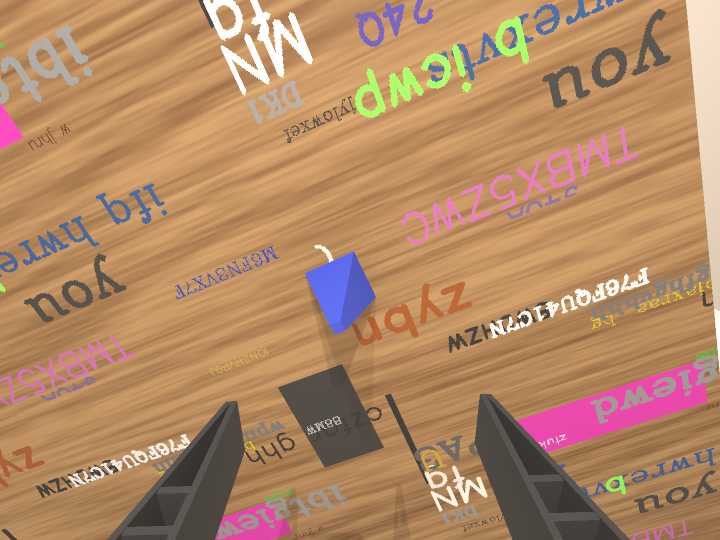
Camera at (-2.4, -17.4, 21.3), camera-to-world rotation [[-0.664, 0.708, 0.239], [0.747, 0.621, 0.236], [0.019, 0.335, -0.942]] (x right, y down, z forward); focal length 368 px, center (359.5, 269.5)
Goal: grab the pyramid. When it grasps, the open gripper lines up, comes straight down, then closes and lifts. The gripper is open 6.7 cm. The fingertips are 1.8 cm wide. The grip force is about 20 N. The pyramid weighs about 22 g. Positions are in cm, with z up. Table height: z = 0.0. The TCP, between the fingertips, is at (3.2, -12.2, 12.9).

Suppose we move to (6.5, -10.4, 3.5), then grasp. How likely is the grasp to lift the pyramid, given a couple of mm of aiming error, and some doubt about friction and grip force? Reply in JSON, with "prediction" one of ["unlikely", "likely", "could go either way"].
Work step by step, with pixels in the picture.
Open fingertips: (280, 356) and (401, 352)
Their height above the table: 3.5 cm
Way in: clear.
Between the pads: nothing. They close 0.9 cm to the side of it.
Answer: {"prediction": "unlikely"}

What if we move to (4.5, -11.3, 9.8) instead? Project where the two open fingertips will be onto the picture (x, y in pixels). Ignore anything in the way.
(262, 400) and (440, 395)

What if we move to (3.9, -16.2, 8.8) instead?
(170, 300) and (353, 295)

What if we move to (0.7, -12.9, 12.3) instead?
(281, 345) and (522, 338)

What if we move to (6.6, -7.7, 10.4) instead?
(302, 492) and (471, 487)

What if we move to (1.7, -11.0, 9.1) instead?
(319, 346) and (495, 341)

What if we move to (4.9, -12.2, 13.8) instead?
(192, 492) and (440, 484)

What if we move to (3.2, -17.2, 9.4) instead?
(149, 274) and (346, 269)

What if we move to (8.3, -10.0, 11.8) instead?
(216, 523) and (403, 517)
